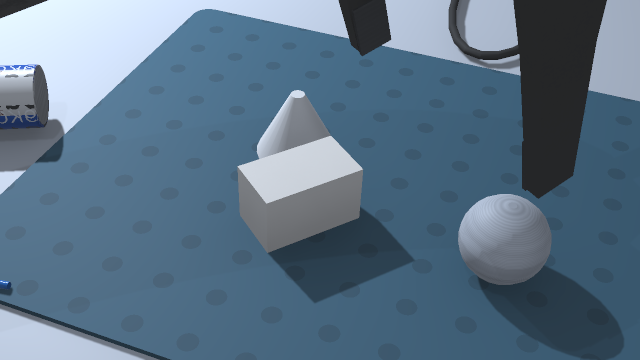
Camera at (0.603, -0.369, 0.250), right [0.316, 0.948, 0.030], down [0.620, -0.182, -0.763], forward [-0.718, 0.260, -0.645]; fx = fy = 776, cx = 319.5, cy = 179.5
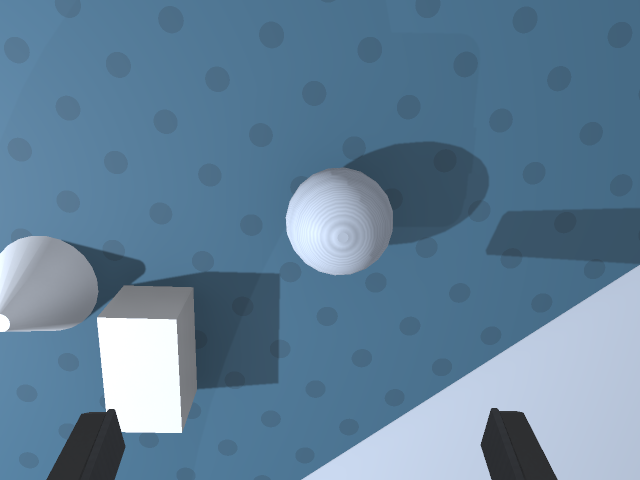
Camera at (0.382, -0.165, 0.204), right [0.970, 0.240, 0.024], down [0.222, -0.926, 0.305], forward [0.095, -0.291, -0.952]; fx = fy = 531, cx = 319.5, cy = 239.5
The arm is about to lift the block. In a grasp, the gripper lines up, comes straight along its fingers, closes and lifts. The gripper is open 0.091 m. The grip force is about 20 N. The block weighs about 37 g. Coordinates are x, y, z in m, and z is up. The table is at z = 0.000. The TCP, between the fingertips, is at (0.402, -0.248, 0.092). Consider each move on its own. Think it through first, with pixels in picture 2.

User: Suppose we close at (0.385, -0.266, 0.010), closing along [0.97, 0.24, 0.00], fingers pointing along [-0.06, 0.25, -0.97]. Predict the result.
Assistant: Open fingertips: (142, 328) and (367, 325)
Their height above the table: 0.010 m
Way in: a finger hits the block at (128, 383).
Answer: A finger hits the block on the way in.

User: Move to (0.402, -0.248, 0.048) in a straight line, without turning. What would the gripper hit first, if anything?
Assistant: Path of the gripper's tip: (304, 426) to (305, 342)
Height above the table: 0.092 m to 0.048 m
Nothing is in the way.
Answer: Nothing
